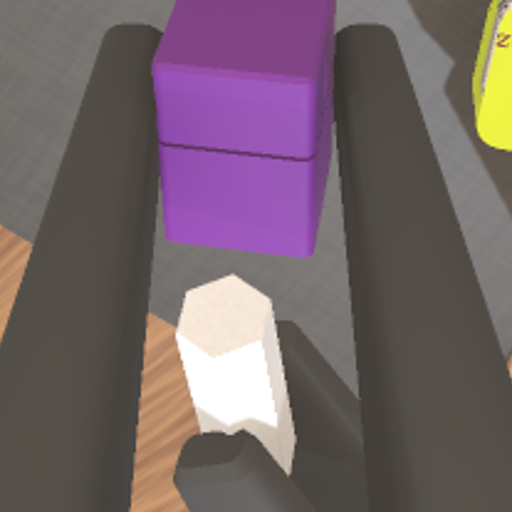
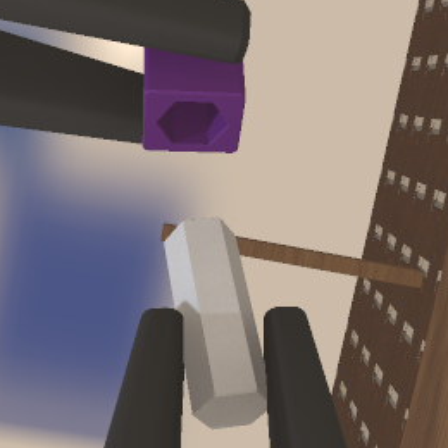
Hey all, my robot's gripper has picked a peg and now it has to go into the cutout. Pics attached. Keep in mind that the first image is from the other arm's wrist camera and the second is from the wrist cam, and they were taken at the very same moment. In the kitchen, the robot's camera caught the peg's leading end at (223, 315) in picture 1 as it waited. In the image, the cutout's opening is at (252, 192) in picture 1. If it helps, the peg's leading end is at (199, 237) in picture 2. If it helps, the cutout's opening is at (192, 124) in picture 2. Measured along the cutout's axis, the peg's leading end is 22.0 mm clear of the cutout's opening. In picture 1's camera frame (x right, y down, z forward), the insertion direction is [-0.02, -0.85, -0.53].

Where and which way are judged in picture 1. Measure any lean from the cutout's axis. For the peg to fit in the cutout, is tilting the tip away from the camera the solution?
Yes
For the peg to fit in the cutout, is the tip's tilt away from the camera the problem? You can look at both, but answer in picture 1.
No
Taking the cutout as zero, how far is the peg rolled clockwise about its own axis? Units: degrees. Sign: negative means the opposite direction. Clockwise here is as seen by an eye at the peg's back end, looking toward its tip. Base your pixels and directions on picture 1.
-1
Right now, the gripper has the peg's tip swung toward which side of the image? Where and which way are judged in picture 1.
Left
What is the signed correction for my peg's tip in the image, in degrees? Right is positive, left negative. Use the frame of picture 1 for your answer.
6°
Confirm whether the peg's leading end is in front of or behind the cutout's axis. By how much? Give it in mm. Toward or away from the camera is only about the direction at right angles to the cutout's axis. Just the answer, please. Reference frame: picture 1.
2 mm behind
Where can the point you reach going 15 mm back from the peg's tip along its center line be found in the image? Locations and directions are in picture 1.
(238, 383)
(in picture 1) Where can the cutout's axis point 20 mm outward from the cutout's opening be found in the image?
(254, 315)
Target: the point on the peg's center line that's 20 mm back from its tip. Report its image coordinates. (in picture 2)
(219, 336)
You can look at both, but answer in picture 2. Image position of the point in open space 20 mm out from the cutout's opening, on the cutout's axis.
(194, 213)
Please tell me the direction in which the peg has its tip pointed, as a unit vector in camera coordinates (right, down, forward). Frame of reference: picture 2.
[-0.18, -0.78, 0.60]
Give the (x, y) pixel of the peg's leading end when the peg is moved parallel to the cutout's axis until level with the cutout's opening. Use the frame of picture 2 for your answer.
(197, 139)
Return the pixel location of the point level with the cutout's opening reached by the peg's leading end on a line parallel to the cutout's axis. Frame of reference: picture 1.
(217, 181)
